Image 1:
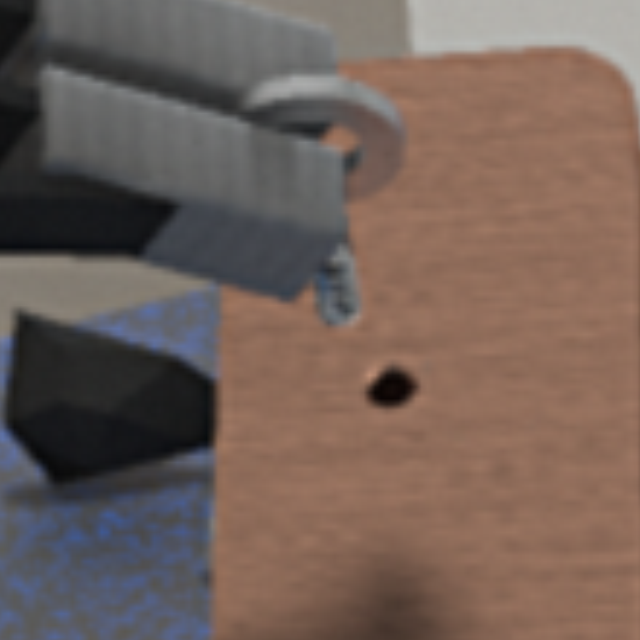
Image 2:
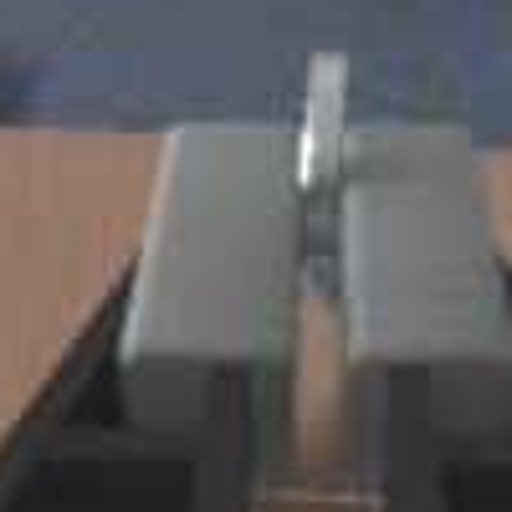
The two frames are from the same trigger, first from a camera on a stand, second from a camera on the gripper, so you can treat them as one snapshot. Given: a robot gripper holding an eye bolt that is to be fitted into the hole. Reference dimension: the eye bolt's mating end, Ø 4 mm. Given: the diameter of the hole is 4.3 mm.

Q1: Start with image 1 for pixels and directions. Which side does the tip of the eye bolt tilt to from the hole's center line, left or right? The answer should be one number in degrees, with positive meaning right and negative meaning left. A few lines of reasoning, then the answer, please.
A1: Tip at (338, 309)
30 mm back along its center line: (306, 101)
If it were straight, that would be at (292, 94)
The difference has a component of 12.2 px right
At about 11.92 px/mm, that's 12.2 / 11.92 = 1.0 mm
Its rear end leans asin(1.0 / 30) = 2° that way, so its tip points left
=> -2
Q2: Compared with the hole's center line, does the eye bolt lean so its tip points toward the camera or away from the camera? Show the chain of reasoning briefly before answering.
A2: If it were straight, the eye bolt would be seen about 38° from end-on
It's seen about 36° from end-on
Its rear end leans 38 - 36 = 2° toward the camera, so its tip points away from the camera
=> away
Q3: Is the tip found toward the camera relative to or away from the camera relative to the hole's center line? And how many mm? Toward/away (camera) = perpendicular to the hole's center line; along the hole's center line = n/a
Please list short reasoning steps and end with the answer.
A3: Image 1: tip at (338, 309), hole at (390, 386)
Image 2: tip at (322, 290), hole at (272, 336)
Let g be the gap along the axis, d the offset away from image 1's camera, and s the offset to the right in image 1
s ≈ -3.1 mm
In image 1 it looks 7.6 mm out along the axis: 0.6 g + 0.8 d = 7.6
In image 2 it looks 5.0 mm across the axis (right is positive): -1.0 d + 0.06 s = 5.0
Solving: g = 19.6 mm, d = -5.2 mm
=> 5.2 mm toward
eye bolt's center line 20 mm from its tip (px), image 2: (323, 186)
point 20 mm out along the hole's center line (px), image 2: (259, 261)
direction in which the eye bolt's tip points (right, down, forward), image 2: [0.00, 0.54, 0.84]
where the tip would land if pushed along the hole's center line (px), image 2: (327, 360)
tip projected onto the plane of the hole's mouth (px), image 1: (366, 439)
